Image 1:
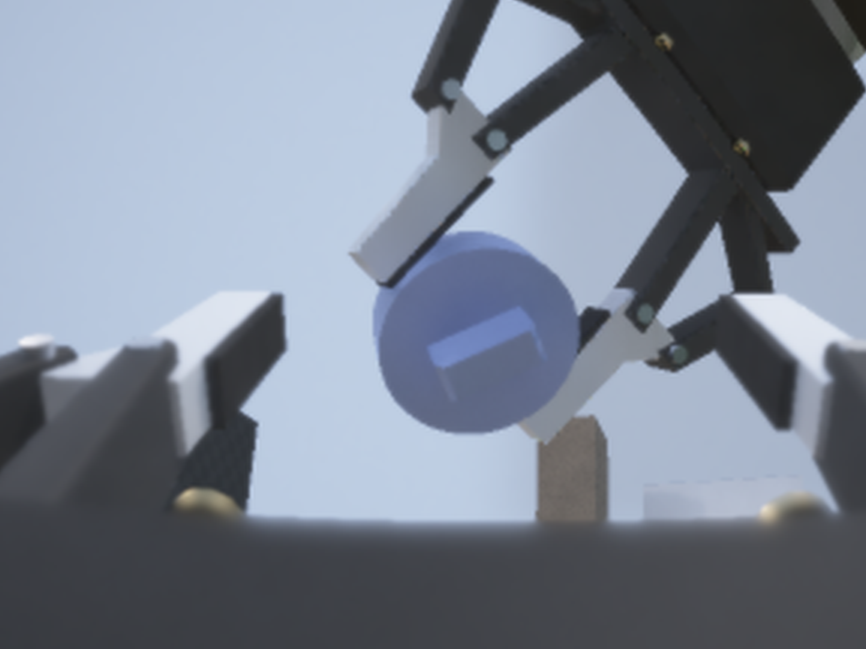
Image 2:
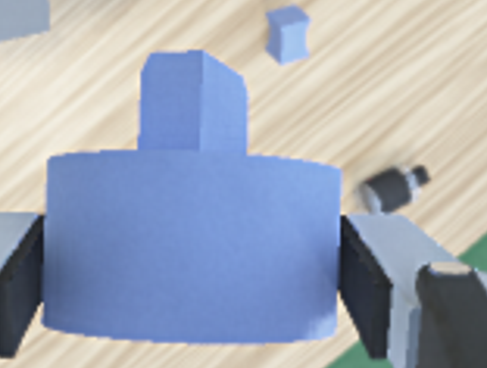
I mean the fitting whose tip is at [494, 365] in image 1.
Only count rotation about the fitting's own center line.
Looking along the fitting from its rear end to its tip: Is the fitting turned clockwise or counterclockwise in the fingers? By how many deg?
20 degrees counterclockwise
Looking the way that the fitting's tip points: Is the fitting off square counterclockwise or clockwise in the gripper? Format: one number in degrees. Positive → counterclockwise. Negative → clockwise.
20
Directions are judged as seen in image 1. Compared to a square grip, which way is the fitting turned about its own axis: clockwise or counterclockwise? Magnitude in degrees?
20 degrees clockwise
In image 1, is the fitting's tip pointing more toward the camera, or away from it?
Toward
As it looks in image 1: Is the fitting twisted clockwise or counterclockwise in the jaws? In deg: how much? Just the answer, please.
20 degrees clockwise
